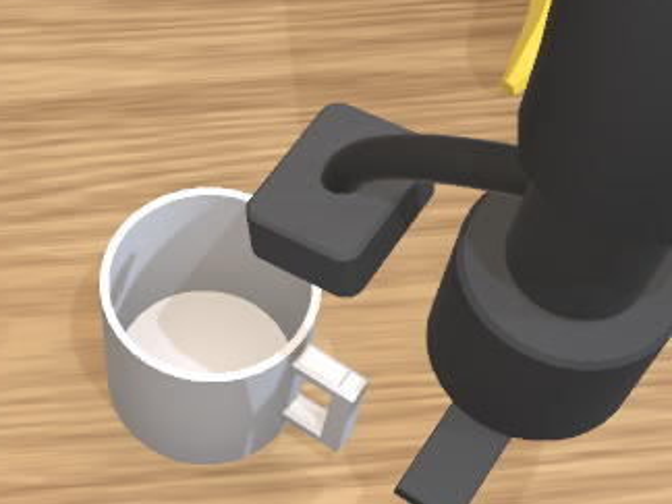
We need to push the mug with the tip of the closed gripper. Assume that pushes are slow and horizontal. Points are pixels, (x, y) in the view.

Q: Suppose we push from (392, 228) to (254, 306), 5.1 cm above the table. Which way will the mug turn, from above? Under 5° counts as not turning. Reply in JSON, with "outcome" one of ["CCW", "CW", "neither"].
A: {"outcome": "neither"}
